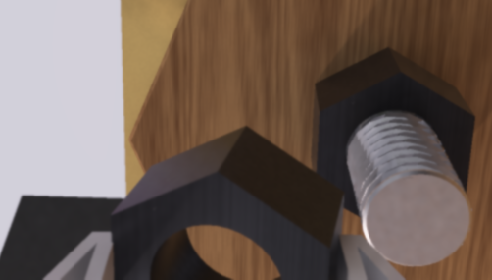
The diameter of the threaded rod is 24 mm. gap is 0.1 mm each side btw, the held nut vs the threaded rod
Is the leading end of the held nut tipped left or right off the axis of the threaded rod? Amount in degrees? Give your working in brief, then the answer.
Leading end at [244, 228]
10 mm back along its center line: [231, 255]
If it were straight, that would be at [242, 257]
The difference has a component of 11.0 px left
At about 5.35 px/mm, that's 11.0 / 5.35 = 2.1 mm
Its tail end leans asin(2.1 / 10) = 12° that way, so its leading end points right
Answer: right, 12°
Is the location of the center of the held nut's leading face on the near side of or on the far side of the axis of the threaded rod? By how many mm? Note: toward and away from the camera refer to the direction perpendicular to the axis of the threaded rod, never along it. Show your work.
Leading end at [244, 228], threaded rod at [417, 220]
Gap along the axis ≈ 10.5 mm
Pushed straight on, it lands at [245, 202]
Its miss has a component of 42.2 px to the near side
Scale that way ≈ 4.21 px/mm
Offset = 42.2 / 4.21 = 10.0 mm
Answer: near side, 10.0 mm
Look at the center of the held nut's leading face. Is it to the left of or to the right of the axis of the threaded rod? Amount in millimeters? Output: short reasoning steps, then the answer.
Leading end at [244, 228], threaded rod at [417, 220]
Gap along the axis ≈ 10.5 mm
Pushed straight on, it lands at [245, 202]
Its miss has a component of 167.0 px left
Scale that way ≈ 4.75 px/mm
Offset = 167.0 / 4.75 = 35.2 mm
Answer: left, 35.2 mm
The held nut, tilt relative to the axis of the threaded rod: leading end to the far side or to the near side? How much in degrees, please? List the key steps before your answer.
Leading end at [244, 228]
10 mm back along its center line: [231, 255]
If it were straight, that would be at [242, 257]
The difference has a component of 2.4 px to the near side
At about 4.74 px/mm, that's 2.4 / 4.74 = 0.5 mm
Its tail end leans asin(0.5 / 10) = 3° that way, so its leading end points to the far side
Answer: far side, 3°
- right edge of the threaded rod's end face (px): [469, 213]
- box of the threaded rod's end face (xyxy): [366, 174, 469, 265]
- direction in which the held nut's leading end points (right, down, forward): [0.24, -0.28, 0.93]
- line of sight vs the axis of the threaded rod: 32°
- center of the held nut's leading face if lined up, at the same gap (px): [427, 248]
